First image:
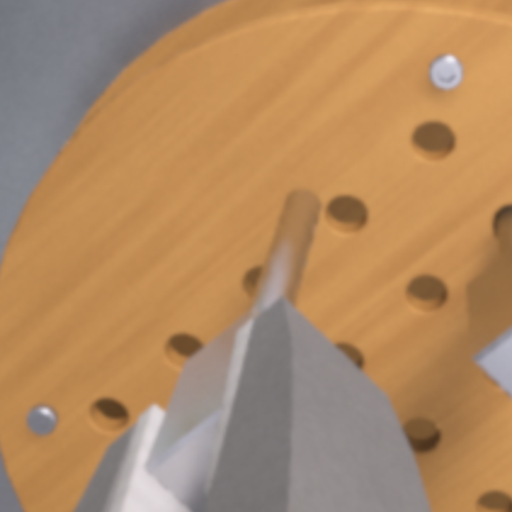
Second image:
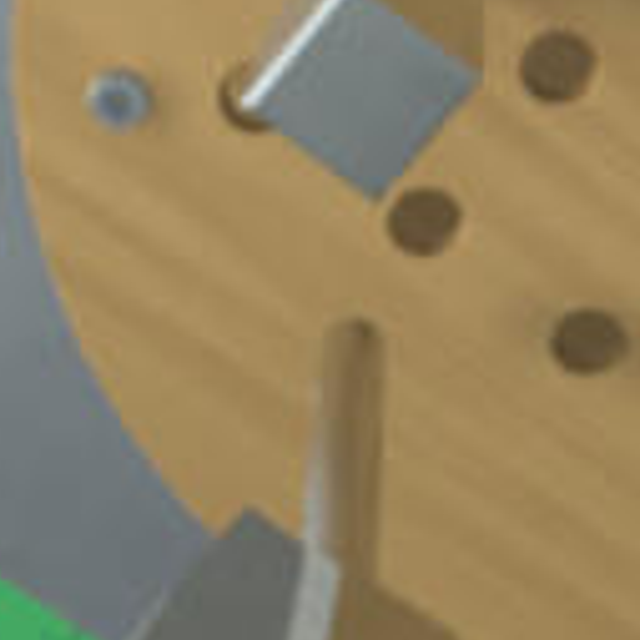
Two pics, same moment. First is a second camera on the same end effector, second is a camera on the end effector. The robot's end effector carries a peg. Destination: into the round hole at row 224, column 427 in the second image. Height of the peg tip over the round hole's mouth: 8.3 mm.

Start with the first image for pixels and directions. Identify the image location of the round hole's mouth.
(345, 215)
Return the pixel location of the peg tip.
(302, 205)
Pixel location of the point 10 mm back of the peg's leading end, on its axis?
(289, 249)
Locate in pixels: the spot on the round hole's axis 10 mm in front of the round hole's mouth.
(340, 255)
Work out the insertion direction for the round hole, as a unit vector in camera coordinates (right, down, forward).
[0.08, -0.26, 0.96]
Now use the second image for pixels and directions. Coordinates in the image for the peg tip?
(352, 346)
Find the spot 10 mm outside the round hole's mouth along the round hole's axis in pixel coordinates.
(421, 286)
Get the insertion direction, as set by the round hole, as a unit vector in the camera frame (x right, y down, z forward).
[0.01, -0.27, 0.96]
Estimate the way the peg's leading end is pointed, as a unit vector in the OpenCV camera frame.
[-0.03, -0.32, 0.95]
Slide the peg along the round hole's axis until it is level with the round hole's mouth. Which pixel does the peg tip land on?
(361, 292)
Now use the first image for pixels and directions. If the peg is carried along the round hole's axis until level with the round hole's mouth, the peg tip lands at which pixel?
(309, 175)
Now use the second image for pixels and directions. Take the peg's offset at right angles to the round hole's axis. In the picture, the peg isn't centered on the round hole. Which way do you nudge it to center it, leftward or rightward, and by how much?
Rightward, 4.1 mm
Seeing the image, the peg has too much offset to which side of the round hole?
The left
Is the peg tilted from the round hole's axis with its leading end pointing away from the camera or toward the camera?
toward
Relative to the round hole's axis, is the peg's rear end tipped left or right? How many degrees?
3° right
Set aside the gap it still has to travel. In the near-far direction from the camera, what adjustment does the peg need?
Move it nearer the camera.
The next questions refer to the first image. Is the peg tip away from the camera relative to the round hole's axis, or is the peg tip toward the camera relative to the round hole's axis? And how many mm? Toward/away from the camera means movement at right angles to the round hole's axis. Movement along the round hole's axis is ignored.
4.7 mm toward
